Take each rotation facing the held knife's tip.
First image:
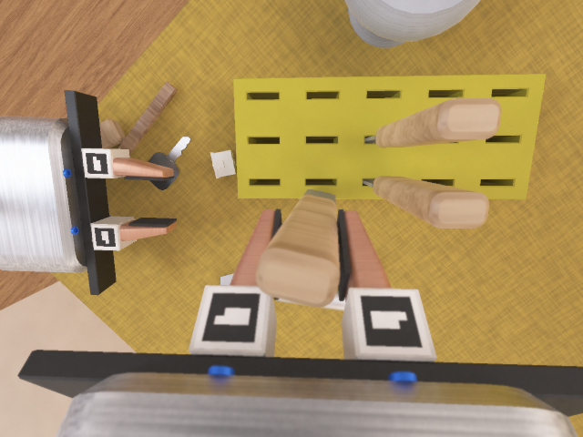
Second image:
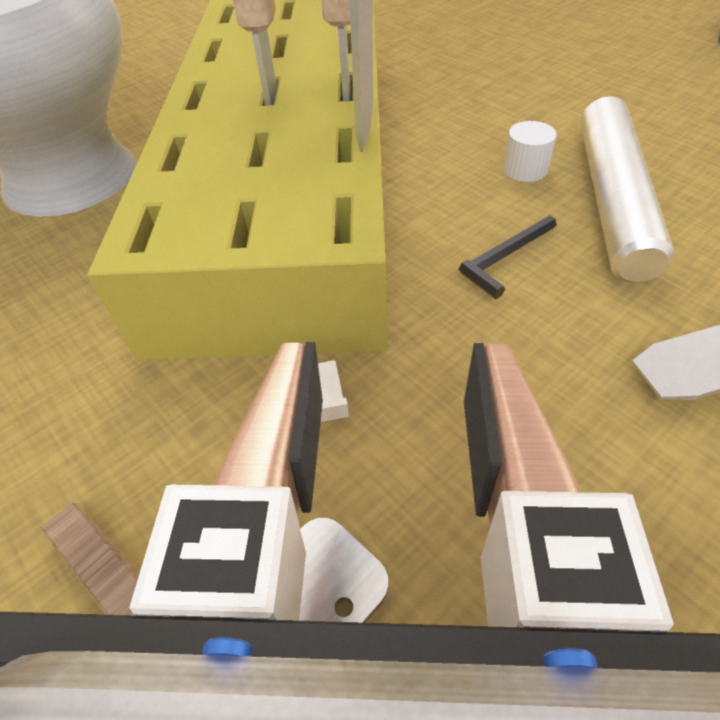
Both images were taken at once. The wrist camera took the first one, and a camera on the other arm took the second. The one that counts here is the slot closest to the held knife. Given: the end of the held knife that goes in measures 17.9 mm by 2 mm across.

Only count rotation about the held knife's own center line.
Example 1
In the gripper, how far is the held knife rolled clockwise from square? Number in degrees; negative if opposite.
-11
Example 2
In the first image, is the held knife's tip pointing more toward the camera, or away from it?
Away
